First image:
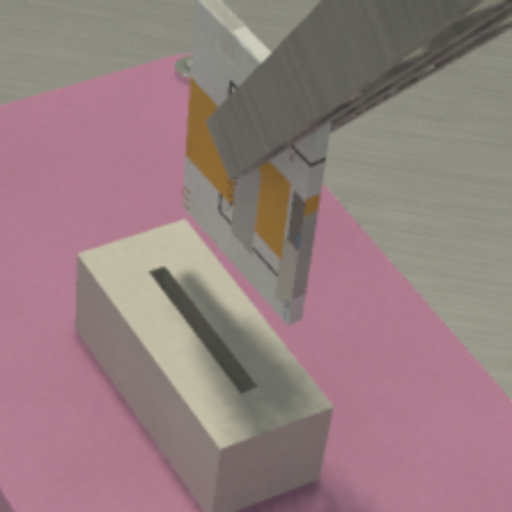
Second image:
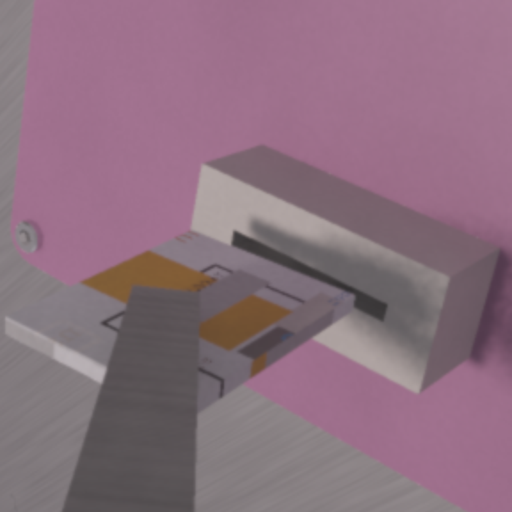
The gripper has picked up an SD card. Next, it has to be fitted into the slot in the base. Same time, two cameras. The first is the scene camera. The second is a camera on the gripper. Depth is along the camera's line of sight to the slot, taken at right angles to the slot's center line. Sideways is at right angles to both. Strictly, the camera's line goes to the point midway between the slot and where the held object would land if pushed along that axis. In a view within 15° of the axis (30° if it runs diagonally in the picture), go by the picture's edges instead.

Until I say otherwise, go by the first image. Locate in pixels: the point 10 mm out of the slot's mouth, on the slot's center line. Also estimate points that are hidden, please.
(208, 269)
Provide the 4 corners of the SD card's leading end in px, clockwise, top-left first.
(181, 207), (195, 201), (302, 320), (287, 326)
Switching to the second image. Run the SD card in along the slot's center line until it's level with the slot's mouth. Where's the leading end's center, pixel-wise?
(316, 246)
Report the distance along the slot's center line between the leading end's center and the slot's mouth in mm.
10.2 mm
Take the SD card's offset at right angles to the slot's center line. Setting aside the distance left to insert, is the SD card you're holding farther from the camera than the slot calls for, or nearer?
Nearer
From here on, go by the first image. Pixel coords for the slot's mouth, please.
(201, 327)
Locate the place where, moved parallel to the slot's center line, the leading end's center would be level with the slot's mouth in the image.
(232, 321)
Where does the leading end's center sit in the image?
(240, 262)
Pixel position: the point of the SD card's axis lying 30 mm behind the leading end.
(260, 67)
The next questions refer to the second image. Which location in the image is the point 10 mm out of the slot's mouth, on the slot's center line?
(260, 296)
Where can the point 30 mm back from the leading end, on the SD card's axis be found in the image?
(101, 361)
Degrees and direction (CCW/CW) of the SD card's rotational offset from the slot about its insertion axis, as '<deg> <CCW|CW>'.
3.7 CCW
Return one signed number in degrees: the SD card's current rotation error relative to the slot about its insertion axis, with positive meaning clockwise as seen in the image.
-3.7
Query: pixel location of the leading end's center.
(269, 268)
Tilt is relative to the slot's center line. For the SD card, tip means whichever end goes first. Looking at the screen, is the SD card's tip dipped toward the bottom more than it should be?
No
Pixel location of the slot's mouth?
(305, 274)
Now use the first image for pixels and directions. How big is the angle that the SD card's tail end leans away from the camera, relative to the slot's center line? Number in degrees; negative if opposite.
-2.5
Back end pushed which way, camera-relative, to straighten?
Away from the camera.
